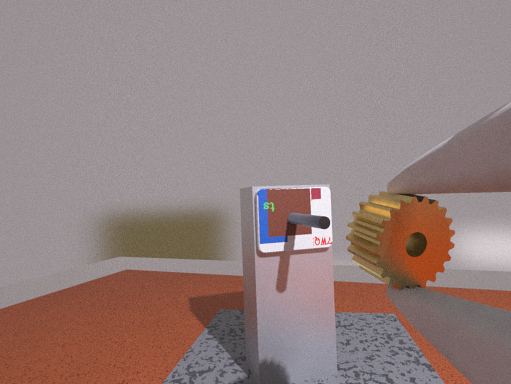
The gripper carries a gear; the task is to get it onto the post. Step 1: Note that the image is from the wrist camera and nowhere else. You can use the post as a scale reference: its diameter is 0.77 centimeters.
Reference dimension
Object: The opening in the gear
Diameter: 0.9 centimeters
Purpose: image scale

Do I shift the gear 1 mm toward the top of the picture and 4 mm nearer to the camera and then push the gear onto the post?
Not yet. That move goes the wrong way. Swing the gear's rear end 8 degrees toward the top of the picture, pivoting on its leading end. Shift the gear 1 mm toward the top of the picture and 4 mm further from the camera. Then push it straight on.
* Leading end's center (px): (383, 232)
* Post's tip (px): (324, 222)
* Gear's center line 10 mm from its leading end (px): (401, 239)
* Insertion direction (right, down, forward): [-0.26, 0.03, 0.96]
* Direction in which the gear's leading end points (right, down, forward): [-0.27, -0.11, 0.96]
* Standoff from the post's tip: 57 mm
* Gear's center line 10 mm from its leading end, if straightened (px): (401, 235)
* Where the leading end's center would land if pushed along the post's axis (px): (317, 222)
